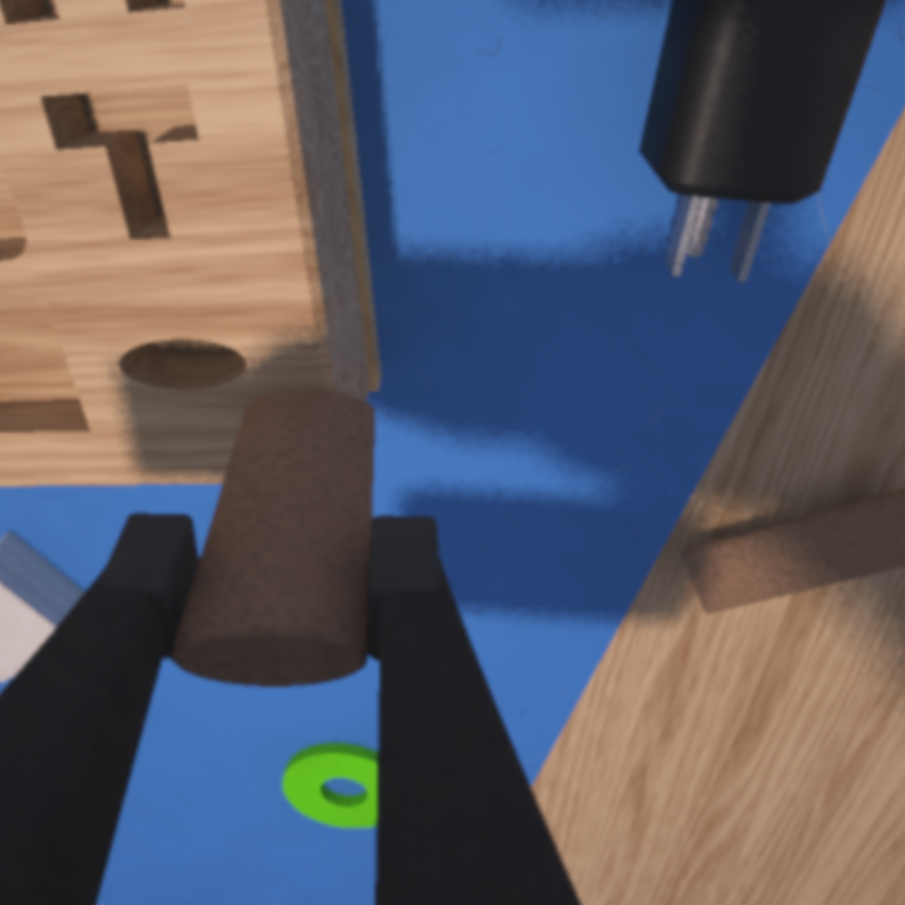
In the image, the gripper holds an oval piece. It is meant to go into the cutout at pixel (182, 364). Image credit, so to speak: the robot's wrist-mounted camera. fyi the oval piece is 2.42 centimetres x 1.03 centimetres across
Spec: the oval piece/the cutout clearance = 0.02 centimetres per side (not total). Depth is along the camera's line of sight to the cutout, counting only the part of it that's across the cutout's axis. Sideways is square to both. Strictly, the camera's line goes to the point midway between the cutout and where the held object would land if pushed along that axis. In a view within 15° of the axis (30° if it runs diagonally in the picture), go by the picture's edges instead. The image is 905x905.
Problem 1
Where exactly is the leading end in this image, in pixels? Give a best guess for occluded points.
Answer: [310, 412]
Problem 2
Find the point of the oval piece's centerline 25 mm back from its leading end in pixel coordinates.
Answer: [295, 499]
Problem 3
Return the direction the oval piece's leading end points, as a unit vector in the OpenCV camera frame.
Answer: [0.01, -0.50, 0.86]
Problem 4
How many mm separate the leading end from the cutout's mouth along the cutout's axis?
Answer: 2 mm
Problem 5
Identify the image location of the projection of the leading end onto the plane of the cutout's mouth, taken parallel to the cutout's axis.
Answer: [312, 405]
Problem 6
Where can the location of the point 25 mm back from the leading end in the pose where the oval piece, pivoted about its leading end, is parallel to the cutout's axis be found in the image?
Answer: [281, 498]
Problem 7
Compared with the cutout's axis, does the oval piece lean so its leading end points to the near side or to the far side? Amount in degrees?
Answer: 2° to the far side
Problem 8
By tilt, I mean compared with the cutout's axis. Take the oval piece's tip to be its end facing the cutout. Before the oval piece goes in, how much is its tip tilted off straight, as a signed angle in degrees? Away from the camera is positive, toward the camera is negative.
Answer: +2°
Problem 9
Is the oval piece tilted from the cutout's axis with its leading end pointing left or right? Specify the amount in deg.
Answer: 4° left
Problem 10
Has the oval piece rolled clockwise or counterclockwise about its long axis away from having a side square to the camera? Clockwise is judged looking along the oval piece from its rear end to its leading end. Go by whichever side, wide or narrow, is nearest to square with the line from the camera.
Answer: Counterclockwise
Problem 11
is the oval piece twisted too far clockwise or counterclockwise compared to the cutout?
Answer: clockwise
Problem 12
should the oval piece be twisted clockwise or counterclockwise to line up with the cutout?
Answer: counterclockwise
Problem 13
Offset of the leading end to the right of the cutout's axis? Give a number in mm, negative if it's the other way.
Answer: 25
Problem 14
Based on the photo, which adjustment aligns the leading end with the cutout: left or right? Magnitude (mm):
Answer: 25 mm left
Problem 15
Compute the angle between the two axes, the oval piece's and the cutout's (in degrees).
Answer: 5
